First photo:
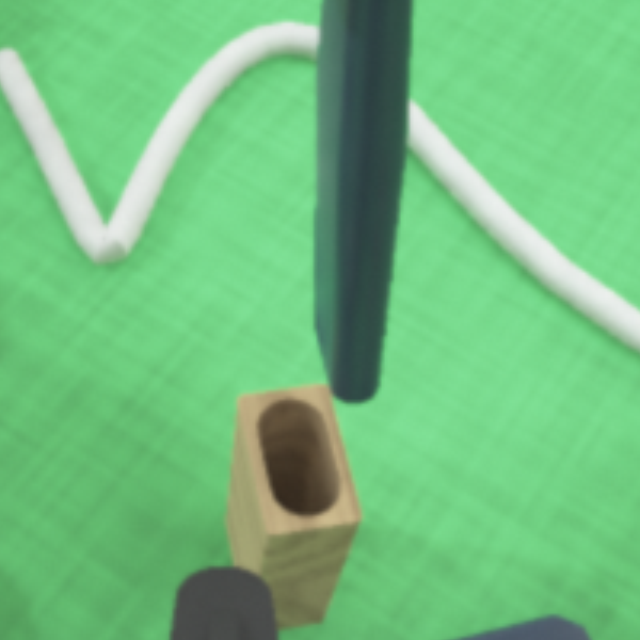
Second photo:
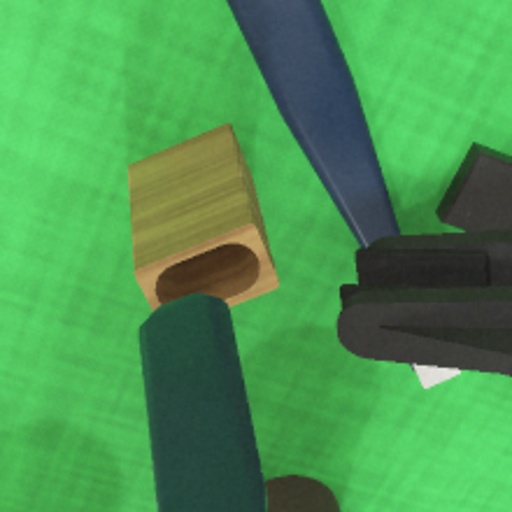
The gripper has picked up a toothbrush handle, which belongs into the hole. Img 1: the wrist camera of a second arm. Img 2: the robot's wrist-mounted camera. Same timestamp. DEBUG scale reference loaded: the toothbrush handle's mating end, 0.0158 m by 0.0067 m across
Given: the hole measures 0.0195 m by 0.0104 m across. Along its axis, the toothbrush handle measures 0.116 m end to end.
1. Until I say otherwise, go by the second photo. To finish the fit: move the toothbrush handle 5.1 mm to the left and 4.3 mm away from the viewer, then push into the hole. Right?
Not yet. That move goes the wrong way. Tilt the toothbrush handle's tail end 6 degrees toward the viewer, pivoting on its leading end. Move the toothbrush handle 5.1 mm to the right and 4.3 mm away from the viewer. Then push it straight in.
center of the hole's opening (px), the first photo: (298, 456)
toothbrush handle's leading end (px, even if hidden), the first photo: (345, 369)
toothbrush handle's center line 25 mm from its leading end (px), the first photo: (352, 248)
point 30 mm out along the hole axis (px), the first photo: (324, 336)
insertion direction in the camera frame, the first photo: [-0.04, 0.40, 0.92]
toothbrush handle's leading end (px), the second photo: (181, 308)
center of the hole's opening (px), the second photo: (207, 279)
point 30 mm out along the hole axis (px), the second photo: (222, 374)
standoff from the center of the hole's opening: 15.8 mm
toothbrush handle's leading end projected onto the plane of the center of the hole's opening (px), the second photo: (176, 261)
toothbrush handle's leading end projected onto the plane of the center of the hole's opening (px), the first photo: (330, 428)

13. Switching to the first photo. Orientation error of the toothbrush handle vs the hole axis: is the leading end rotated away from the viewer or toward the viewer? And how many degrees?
away, 2 degrees

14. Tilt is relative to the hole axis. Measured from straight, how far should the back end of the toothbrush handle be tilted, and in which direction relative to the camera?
2°, away from the camera
